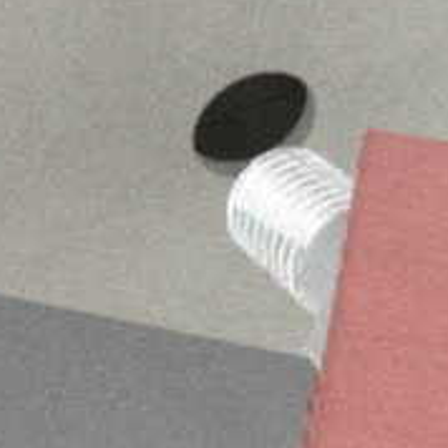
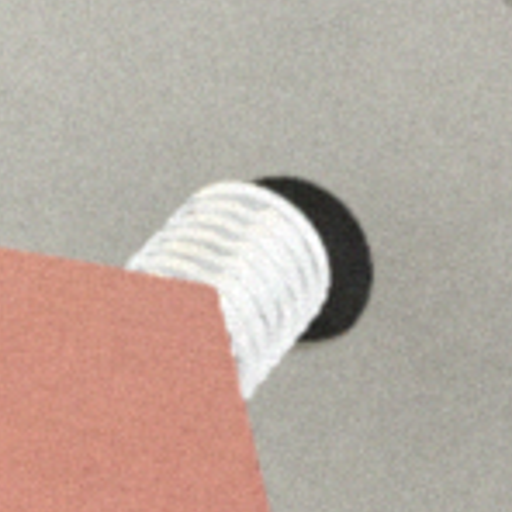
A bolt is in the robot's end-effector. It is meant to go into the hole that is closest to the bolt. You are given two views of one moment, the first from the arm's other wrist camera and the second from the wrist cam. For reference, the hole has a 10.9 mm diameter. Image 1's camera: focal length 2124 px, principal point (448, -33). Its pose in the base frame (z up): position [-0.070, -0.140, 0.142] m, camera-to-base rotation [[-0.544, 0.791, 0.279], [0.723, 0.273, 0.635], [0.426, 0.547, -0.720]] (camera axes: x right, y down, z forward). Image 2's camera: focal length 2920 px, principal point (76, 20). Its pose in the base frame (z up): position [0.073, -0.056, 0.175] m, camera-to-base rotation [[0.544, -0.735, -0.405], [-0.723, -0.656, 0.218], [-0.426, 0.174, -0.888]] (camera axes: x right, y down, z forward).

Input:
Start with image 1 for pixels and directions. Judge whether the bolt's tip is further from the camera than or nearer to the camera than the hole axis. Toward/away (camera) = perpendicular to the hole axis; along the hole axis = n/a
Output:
Further

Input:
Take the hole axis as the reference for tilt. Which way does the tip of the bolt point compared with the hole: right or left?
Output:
Left

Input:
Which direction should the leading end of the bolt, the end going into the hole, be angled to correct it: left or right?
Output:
right

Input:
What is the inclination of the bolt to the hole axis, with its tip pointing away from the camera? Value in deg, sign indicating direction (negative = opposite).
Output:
14.6

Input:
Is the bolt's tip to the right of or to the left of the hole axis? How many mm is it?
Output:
1 mm left
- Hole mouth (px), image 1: (255, 125)
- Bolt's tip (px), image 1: (280, 202)
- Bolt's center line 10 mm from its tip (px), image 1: (335, 248)
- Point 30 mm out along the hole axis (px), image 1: (405, 374)
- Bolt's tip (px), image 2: (255, 252)
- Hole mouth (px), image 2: (287, 263)
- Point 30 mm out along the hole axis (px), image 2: (75, 409)
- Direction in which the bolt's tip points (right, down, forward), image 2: [0.49, -0.45, 0.75]
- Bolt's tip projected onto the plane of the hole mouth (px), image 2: (298, 224)
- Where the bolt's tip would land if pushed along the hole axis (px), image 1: (249, 150)

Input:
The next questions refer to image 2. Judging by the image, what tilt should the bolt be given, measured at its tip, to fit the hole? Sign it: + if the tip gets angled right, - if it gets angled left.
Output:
-5.4°

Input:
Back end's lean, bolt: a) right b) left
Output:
b
